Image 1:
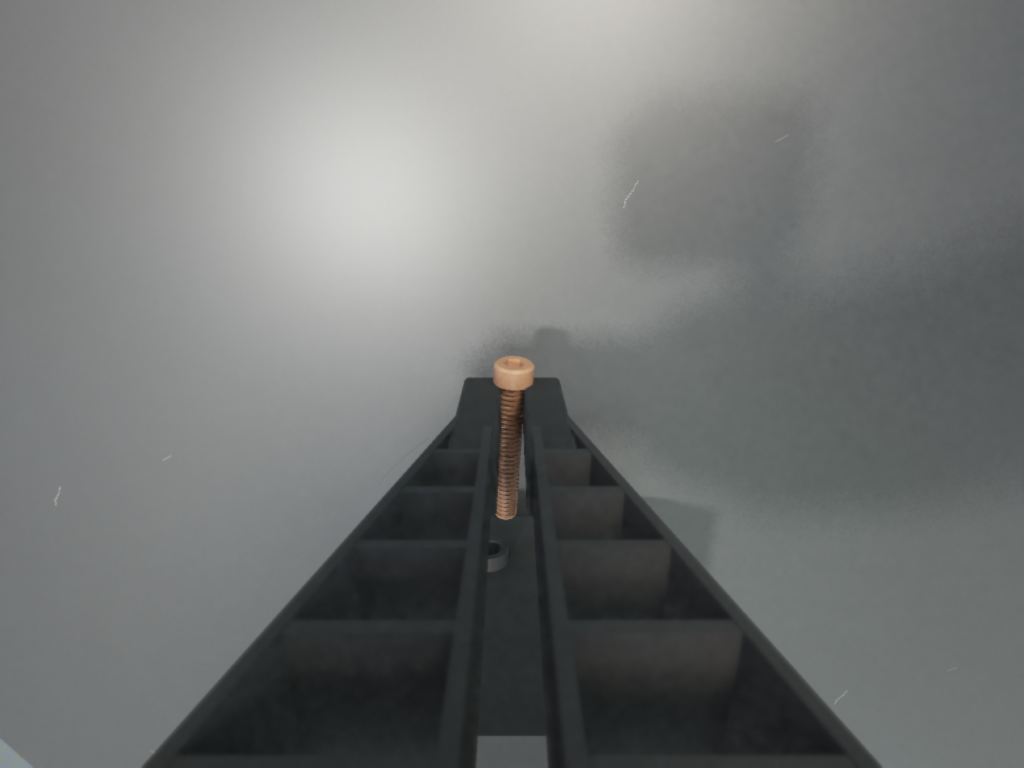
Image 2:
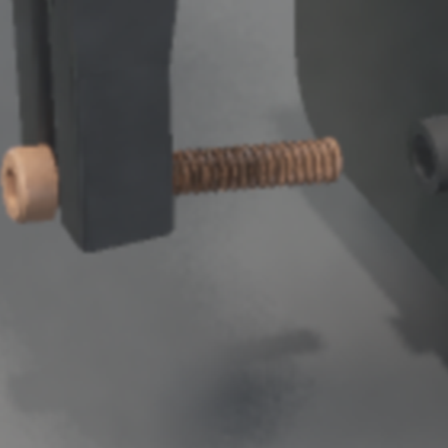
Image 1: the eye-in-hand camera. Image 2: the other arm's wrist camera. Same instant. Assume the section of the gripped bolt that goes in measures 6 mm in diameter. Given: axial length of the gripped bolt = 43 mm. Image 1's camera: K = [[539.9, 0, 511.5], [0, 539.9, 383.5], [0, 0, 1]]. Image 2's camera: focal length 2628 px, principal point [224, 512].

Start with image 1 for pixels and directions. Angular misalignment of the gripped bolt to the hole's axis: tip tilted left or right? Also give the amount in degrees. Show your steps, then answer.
Tip at [505, 512]
30 mm back along its center line: [511, 413]
If it were straight, that would be at [505, 406]
The difference has a component of 5.9 px right
At about 4.12 px/mm, that's 5.9 / 4.12 = 1.4 mm
Its back end leans asin(1.4 / 30) = 3° that way, so its tip points left
So: Left, 3 deg
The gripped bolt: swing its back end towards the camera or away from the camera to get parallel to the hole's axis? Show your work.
Tip at [505, 512]
30 mm back along its center line: [511, 413]
If it were straight, that would be at [505, 406]
The difference has a component of 5.8 px towards the camera
At about 1.55 px/mm, that's 5.8 / 1.55 = 3.7 mm
Its back end leans asin(3.7 / 30) = 7° that way, so its tip points away from the camera
So: Away
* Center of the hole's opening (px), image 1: [490, 547]
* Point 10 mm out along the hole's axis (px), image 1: [489, 515]
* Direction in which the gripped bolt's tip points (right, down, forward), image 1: [-0.05, 0.89, 0.44]
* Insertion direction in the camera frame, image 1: [0.00, 0.94, 0.33]
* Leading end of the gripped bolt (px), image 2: [333, 160]
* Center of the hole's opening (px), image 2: [423, 158]
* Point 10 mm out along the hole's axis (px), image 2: [353, 174]
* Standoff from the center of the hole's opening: 10.9 mm
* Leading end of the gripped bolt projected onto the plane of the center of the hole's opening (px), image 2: [409, 143]
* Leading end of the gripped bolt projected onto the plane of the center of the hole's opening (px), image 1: [505, 547]
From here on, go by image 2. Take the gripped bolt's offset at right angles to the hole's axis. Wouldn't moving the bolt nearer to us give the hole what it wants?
Yes
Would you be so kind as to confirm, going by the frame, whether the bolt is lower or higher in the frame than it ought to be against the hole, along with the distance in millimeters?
Higher, 2.3 mm
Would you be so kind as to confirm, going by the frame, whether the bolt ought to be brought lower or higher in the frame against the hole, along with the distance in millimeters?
Lower, 2.3 mm
